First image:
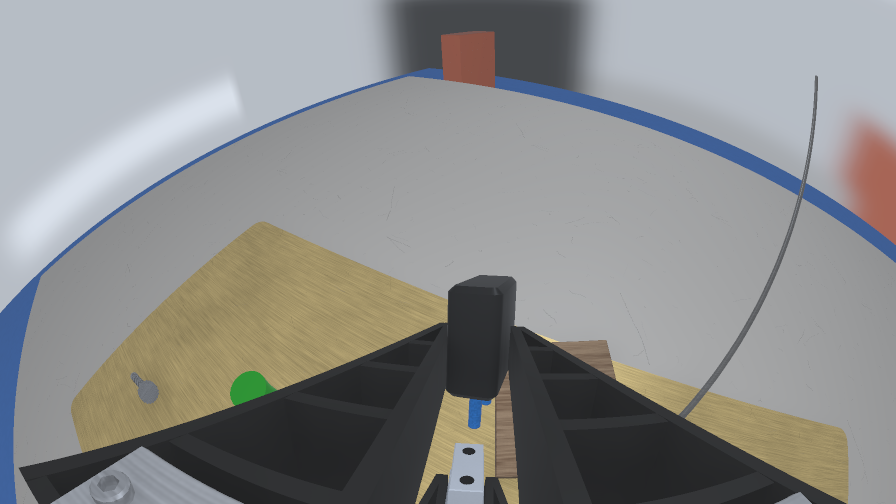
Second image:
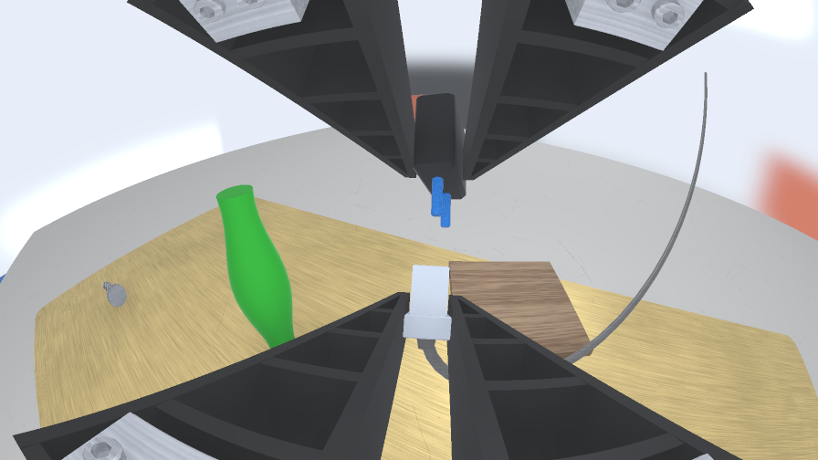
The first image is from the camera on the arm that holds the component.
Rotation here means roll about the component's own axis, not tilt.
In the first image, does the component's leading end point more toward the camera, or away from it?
away
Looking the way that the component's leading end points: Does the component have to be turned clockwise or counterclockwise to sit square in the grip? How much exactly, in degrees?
counterclockwise, 11°
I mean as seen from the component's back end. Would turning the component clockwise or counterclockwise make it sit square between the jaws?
counterclockwise
